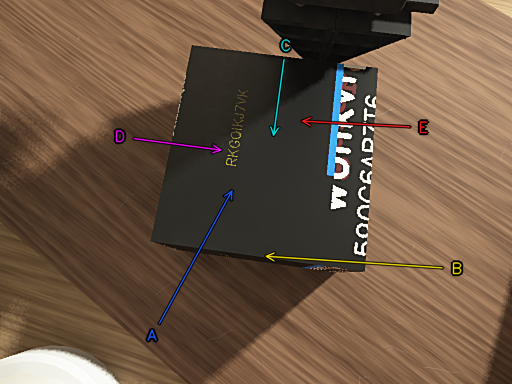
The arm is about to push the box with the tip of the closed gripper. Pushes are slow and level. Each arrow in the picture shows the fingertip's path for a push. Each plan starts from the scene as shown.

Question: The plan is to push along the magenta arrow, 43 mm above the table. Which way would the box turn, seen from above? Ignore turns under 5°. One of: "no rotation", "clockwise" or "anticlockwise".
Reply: no rotation

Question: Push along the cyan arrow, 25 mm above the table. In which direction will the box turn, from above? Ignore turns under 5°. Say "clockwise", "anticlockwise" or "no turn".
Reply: no turn

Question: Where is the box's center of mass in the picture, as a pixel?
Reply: [269, 167]
